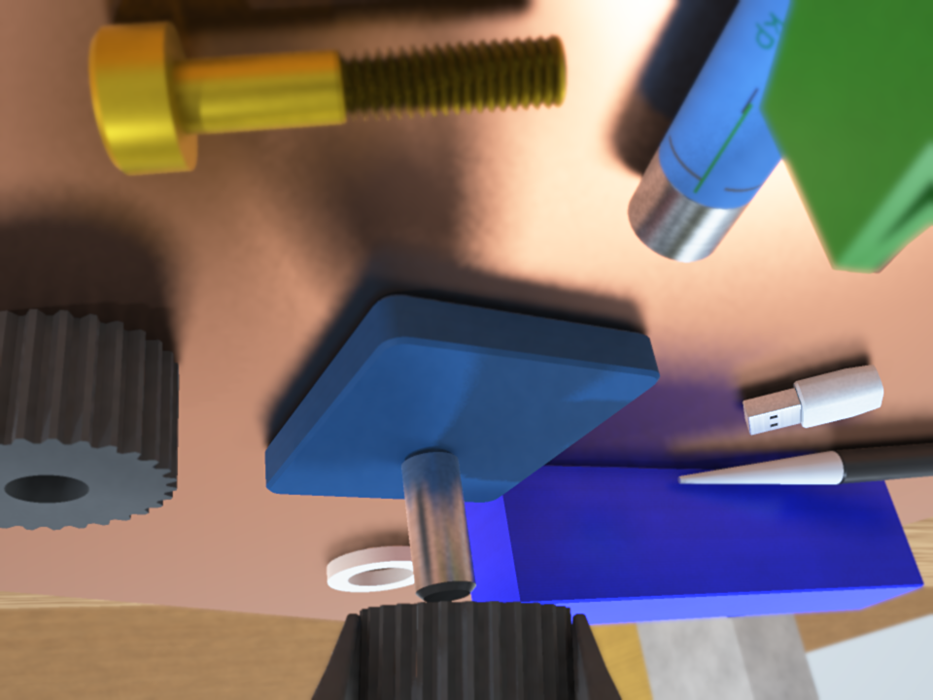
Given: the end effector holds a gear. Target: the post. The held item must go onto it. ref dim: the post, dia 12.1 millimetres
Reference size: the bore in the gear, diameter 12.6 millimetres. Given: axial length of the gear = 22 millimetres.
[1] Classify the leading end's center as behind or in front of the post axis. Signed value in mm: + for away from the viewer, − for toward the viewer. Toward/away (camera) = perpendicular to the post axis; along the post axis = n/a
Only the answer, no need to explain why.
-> -2.9
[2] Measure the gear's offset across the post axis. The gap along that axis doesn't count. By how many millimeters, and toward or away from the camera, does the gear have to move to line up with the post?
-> 2.9 mm away from the camera.
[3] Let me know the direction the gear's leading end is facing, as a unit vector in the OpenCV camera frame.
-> [-0.01, -0.93, 0.36]
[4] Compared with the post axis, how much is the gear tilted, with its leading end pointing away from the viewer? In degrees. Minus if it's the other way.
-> -8
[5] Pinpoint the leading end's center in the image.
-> (465, 610)
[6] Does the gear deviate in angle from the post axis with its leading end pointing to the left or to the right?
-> Right
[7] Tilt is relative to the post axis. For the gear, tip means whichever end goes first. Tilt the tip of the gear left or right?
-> Left
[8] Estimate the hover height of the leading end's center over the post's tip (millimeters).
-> 3.9 mm
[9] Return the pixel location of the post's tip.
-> (446, 596)
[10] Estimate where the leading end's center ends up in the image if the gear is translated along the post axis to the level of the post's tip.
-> (462, 590)
